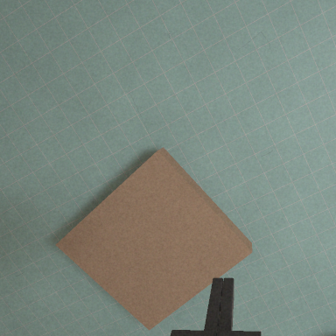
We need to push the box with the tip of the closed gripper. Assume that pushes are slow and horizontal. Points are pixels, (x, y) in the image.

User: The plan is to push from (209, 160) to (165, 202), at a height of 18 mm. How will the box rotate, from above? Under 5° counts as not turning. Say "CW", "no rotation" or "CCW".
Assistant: CCW
